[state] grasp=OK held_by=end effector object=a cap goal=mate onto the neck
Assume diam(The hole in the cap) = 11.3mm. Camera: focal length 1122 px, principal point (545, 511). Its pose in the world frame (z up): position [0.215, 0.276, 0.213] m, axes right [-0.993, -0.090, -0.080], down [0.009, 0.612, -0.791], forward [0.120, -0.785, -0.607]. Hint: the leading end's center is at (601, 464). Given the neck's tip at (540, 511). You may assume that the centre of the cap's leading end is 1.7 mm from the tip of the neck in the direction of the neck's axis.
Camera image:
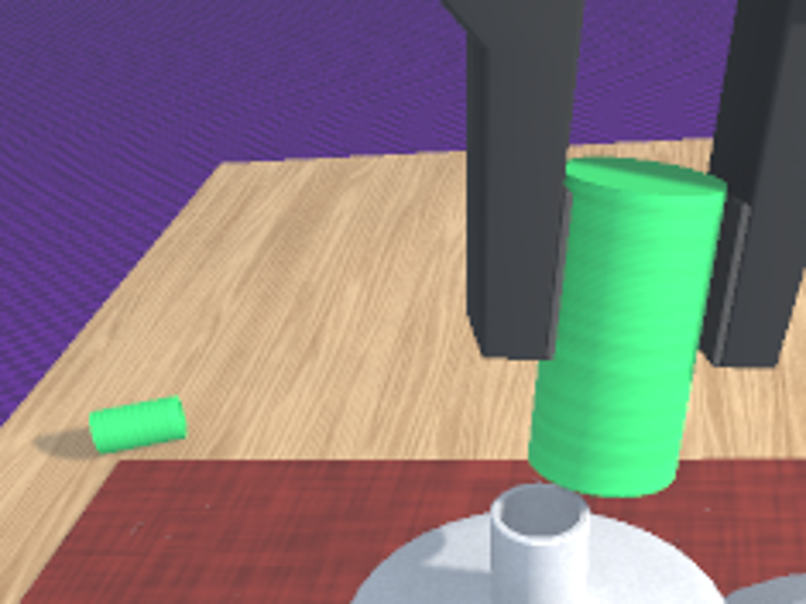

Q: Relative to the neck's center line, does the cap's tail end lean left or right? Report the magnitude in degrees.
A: 5° right
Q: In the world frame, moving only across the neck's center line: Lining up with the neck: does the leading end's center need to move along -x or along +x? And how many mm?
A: 5.9 mm +x
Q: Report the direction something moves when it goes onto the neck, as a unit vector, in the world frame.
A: [0.09, 0.00, -1.00]
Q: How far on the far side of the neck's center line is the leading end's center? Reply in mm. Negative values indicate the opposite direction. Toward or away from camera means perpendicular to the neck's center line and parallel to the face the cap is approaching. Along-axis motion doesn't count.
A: 6.4
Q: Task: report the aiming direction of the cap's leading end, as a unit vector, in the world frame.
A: [0.17, 0.18, -0.97]
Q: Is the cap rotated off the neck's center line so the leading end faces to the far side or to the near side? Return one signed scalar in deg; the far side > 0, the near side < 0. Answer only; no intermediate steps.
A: -10
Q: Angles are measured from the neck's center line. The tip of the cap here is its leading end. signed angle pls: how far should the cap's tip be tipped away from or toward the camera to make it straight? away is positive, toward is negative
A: +10°
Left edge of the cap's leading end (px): (527, 455)
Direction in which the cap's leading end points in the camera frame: [-0.11, 0.88, 0.47]
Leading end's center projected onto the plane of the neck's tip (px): (600, 476)
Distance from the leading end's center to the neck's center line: 9.0 mm
